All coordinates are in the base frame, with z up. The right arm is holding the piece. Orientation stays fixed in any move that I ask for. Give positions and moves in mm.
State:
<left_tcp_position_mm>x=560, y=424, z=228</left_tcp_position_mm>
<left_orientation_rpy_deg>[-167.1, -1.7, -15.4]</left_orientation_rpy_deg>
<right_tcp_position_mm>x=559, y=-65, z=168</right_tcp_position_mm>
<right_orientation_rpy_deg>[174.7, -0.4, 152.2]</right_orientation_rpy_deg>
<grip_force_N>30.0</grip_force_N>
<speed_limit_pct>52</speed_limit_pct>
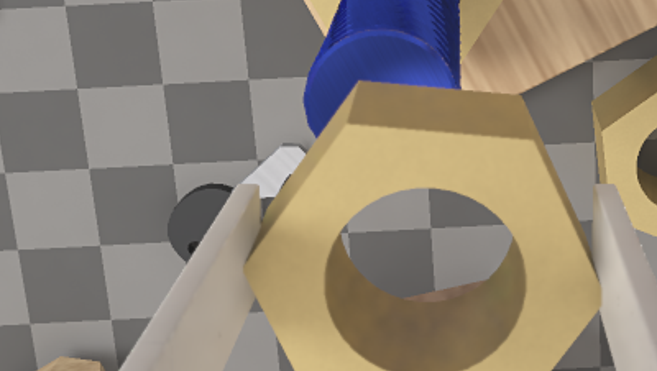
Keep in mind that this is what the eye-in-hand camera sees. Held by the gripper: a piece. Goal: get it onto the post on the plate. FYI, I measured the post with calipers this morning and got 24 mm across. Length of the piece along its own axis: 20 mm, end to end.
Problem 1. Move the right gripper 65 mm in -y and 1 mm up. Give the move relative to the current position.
x=0, y=-65, z=1
